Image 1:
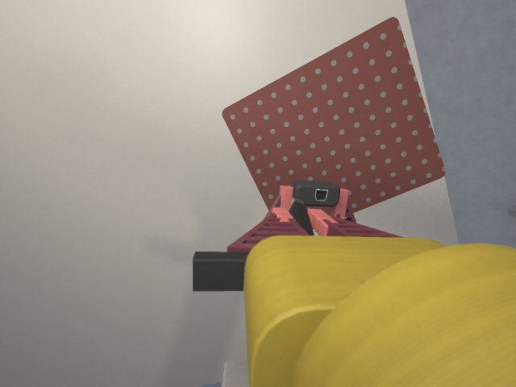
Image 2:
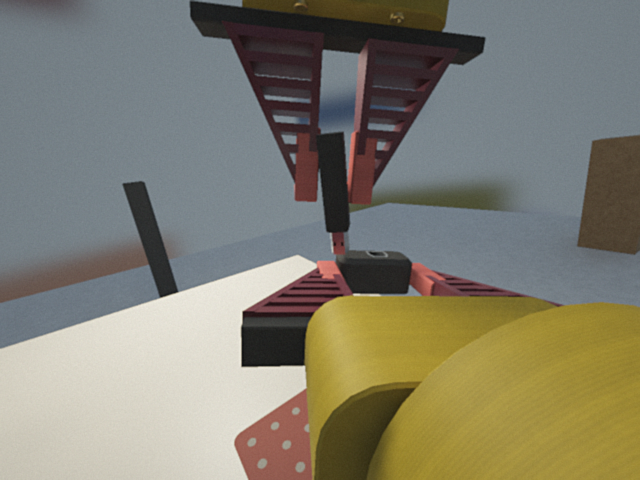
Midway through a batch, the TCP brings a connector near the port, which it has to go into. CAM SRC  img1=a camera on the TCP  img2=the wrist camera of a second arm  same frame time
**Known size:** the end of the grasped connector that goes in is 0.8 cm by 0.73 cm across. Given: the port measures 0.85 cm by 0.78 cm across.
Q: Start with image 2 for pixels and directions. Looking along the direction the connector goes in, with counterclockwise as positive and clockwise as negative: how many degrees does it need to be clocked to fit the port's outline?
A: 17.7°
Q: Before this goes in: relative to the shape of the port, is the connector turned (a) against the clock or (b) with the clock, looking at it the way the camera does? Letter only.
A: b
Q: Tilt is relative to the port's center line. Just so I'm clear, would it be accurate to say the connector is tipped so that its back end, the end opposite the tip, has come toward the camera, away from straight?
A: Yes
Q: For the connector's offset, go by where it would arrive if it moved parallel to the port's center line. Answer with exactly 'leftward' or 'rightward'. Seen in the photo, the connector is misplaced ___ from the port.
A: leftward
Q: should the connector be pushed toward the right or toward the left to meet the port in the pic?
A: toward the right
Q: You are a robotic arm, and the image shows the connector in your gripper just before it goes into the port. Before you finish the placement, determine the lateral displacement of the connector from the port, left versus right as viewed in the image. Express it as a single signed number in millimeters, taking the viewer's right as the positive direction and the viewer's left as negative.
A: -18.2 mm
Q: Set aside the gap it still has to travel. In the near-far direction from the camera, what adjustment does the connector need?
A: Move it farther from the camera.
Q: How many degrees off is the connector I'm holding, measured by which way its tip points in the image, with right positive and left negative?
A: 7.6°
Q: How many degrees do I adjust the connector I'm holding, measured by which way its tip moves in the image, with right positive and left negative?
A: -7.6°
